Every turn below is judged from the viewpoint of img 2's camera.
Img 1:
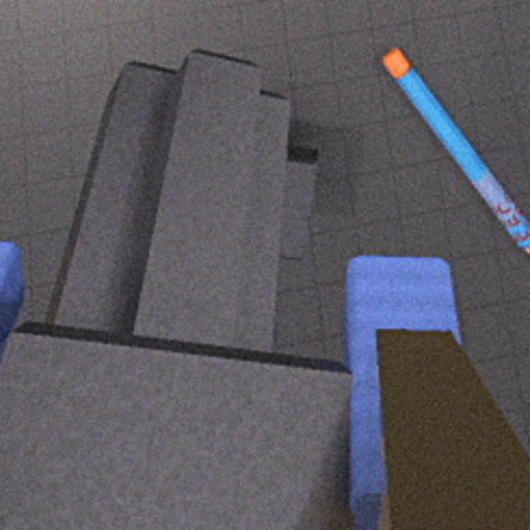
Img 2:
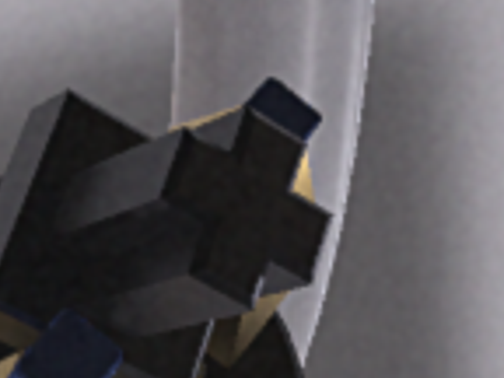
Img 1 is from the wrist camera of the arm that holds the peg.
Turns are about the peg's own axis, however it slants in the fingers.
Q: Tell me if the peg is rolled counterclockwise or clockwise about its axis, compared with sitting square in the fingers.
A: Counterclockwise
